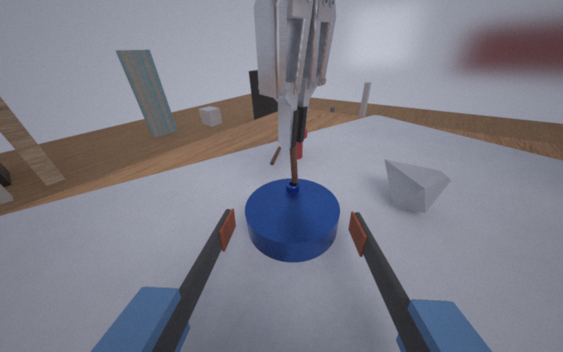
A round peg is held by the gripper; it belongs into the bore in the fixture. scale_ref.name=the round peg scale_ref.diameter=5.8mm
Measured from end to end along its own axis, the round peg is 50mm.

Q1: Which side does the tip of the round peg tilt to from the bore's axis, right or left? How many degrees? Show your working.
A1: Tip at x=294, y=181
30 mm back along its center line: x=293, y=151
If it were straight, that would be at x=294, y=151
The difference has a component of 1.8 px left
At about 1.22 px/mm, that's 1.8 / 1.22 = 1.5 mm
Its back end leans asin(1.5 / 30) = 3° that way, so its tip points right
So: Right, 3°
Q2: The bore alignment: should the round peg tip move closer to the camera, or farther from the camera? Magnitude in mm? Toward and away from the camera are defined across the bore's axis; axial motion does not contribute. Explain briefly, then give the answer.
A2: Tip at x=294, y=181, bore at x=292, y=183
Gap along the axis ≈ 0.3 mm
Pushed straight in, it lands at x=294, y=182
Its miss has a component of 1.7 px farther from the camera
Scale that way ≈ 0.64 px/mm
Offset = 1.7 / 0.64 = 2.7 mm
So: Closer, 2.7 mm
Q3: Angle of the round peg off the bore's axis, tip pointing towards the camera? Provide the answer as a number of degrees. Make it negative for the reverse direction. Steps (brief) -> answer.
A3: Tip at x=294, y=181
30 mm back along its center line: x=293, y=151
If it were straight, that would be at x=294, y=151
The difference has a component of 0.1 px farther from the camera
At about 0.54 px/mm, that's 0.1 / 0.54 = 0.2 mm
Its back end leans asin(0.2 / 30) = 0° that way
So: 0
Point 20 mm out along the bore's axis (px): x=292, y=164
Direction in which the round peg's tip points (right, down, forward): [0.09, 0.84, 0.54]
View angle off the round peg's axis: 55°
